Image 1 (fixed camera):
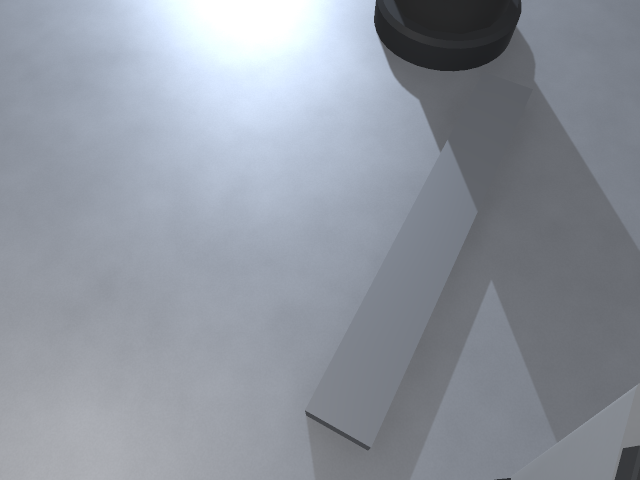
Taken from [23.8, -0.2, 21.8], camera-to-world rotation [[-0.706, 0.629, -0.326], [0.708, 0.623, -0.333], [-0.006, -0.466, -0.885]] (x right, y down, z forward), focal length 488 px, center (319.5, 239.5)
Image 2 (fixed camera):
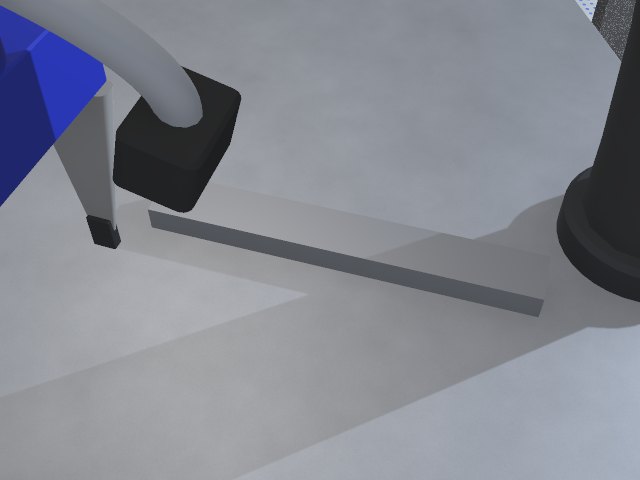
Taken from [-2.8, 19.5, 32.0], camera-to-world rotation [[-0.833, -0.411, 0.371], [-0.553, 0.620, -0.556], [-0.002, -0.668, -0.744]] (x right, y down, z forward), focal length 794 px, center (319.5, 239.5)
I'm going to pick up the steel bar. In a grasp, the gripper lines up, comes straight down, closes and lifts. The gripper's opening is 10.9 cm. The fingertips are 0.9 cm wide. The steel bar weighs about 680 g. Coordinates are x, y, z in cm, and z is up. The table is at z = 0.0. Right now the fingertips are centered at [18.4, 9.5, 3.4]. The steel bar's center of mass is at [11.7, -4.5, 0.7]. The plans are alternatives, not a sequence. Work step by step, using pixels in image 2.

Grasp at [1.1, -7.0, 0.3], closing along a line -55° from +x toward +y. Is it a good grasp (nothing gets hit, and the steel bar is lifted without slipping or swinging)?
Open fingertips: [527, 223] and [575, 398]
Their height above the table: 0.3 cm
Way in: clear.
The fingers overlap it by 1.1 cm from their tips.
They meet a corner or a slope.
That's too steep for friction to hold.
Answer: No

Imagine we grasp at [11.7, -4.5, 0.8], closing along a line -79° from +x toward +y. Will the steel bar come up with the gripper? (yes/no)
Open fingertips: [301, 316] and [378, 173]
Their height above the table: 0.8 cm
Way in: clear.
The fingers overlap it by 0.6 cm from their tips.
Width at the pads: 3.0 cm
Once gripped, the pads press on it about 5° from head-on.
Weight: about 680 g
Center of mass: [343, 241], 0.0 cm horizontally from the middle of where it's gripped
The pads can hold that.
Answer: yes

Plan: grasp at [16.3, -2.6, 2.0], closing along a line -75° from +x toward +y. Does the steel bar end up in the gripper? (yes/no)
Open fingertips: [208, 289] and [286, 146]
Their height above the table: 2.0 cm
Way in: clear.
Between the pads: nothing. They close 0.6 cm short of it.
Answer: no

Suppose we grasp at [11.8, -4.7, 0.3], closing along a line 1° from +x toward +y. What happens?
Open fingertips: [260, 203] and [434, 285]
Their height above the table: 0.3 cm
Way in: a finger hits the steel bar at [451, 269].
Answer: A finger hits the steel bar on the way in.

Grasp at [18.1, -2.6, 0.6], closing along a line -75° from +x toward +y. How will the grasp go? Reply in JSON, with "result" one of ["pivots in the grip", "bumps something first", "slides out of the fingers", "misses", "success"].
Open fingertips: [183, 289] and [262, 152]
Their height above the table: 0.6 cm
Way in: clear.
The fingers overlap it by 0.8 cm from their tips.
Width at the pads: 2.8 cm
Once gripped, the pads press on it head-on.
Weight: about 680 g
Center of mass: [343, 241], 6.7 cm horizontally from the middle of where it's gripped
That's more twist than the pads can resist.
Answer: {"result": "pivots in the grip"}

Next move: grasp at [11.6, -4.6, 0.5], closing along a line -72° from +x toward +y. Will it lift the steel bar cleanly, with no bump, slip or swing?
Open fingertips: [319, 324] and [369, 175]
Their height above the table: 0.5 cm
Way in: clear.
The fingers overlap it by 0.9 cm from their tips.
Width at the pads: 2.9 cm
Once gripped, the pads press on it head-on.
Weight: about 680 g
Center of mass: [343, 241], 0.2 cm horizontally from the middle of where it's gripped
The pads can hold that.
Answer: Yes
